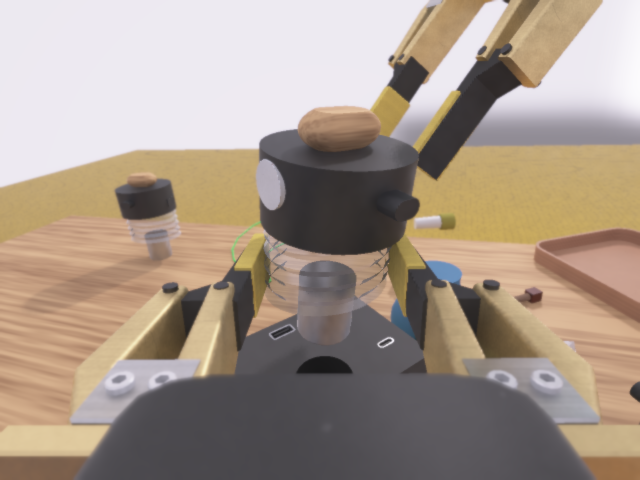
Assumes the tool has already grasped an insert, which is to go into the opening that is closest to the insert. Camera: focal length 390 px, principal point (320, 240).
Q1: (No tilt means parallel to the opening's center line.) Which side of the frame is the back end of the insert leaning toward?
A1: Right
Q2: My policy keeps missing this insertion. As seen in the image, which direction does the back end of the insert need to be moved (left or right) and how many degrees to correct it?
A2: Left, 5 degrees
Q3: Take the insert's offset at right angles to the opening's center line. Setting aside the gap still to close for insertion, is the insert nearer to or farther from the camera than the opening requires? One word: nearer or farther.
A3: farther
